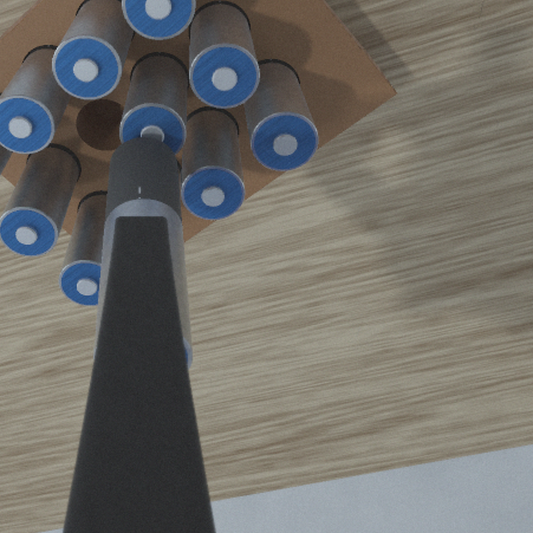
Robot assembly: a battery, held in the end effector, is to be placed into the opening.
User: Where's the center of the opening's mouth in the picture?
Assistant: (104, 125)
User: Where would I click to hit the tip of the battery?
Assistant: (143, 165)
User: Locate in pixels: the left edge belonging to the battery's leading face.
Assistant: (110, 159)
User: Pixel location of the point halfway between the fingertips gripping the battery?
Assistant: (140, 285)
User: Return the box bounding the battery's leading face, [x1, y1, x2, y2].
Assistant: [110, 136, 176, 192]
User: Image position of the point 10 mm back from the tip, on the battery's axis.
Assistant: (143, 193)
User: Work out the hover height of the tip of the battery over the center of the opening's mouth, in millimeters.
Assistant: 33.4 mm
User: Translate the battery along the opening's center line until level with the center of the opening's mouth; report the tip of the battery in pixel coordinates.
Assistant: (153, 100)
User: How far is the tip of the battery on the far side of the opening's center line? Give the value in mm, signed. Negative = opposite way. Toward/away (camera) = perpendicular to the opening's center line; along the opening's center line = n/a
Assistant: -10.3
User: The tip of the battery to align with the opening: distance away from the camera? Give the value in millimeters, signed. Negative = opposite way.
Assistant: 10.3
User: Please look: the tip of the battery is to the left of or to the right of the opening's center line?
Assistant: Right
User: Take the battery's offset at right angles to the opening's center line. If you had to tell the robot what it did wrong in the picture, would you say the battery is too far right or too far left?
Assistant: I'd say it's too far right.
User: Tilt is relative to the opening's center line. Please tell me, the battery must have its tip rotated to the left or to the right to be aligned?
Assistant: To the right.
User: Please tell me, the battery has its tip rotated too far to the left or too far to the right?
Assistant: Too far to the left.
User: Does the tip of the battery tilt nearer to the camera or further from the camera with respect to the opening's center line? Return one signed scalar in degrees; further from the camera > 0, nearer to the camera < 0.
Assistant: -3
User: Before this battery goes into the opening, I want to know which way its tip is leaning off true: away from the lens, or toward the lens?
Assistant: Toward the lens
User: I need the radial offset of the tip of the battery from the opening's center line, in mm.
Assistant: 15.0 mm
